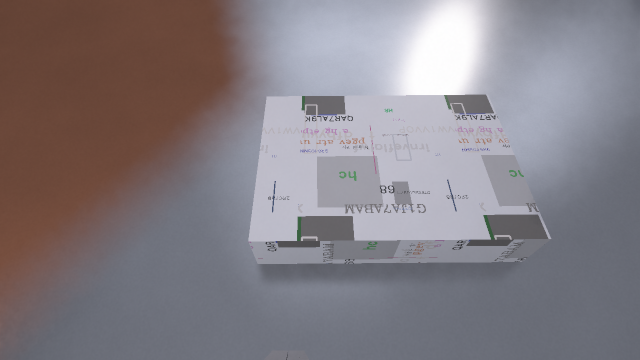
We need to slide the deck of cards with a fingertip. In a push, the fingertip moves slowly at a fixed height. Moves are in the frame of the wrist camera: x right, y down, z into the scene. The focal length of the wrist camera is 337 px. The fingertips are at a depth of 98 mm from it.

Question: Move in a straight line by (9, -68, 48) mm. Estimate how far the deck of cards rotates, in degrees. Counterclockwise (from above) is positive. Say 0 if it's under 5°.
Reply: -41
